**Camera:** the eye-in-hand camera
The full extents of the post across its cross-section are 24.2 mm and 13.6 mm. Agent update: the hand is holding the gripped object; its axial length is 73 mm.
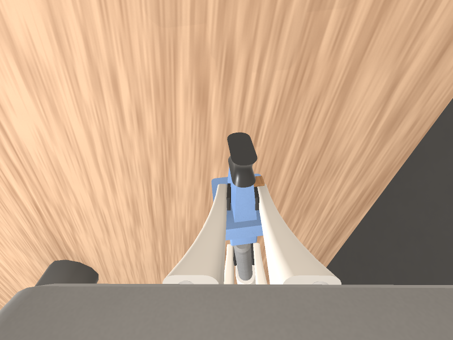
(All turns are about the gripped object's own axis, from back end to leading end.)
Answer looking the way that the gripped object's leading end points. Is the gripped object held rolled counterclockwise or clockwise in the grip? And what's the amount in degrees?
8° counterclockwise
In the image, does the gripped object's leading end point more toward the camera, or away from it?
away
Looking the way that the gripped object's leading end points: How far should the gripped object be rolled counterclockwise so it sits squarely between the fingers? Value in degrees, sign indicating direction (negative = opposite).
-8
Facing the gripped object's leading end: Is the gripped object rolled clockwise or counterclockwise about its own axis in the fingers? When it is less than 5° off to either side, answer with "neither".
clockwise
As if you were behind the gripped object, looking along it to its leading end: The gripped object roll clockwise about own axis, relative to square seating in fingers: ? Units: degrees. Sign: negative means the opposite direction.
-8
